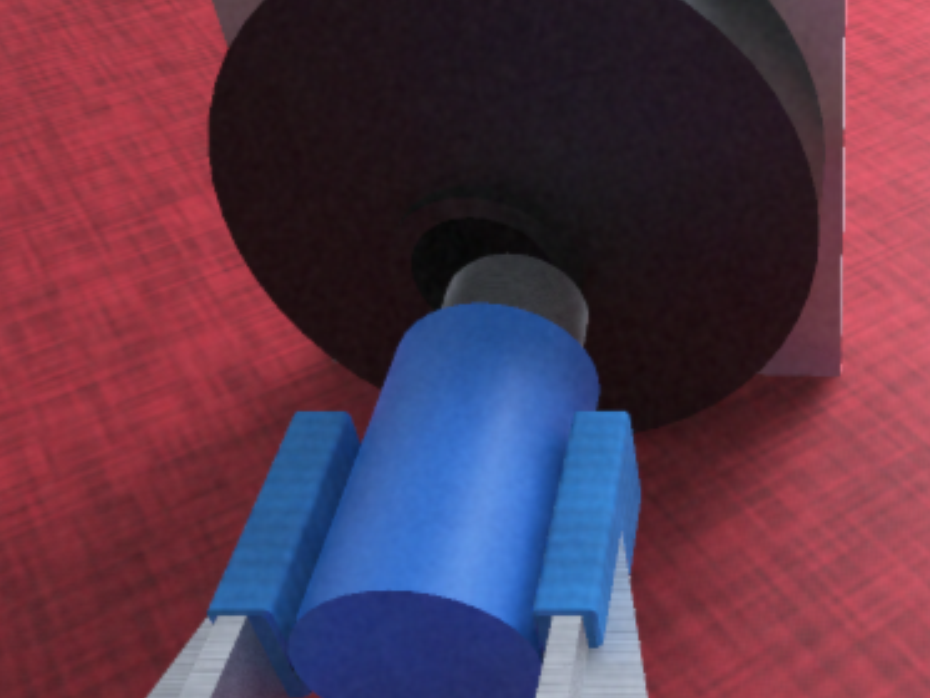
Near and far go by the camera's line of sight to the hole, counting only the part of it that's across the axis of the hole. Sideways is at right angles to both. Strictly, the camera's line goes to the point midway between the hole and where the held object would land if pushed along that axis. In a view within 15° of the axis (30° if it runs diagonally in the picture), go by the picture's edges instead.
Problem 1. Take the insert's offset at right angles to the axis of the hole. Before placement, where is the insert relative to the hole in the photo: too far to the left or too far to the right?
It's too far to the right.

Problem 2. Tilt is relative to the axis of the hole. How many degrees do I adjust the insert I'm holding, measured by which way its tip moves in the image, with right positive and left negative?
3°
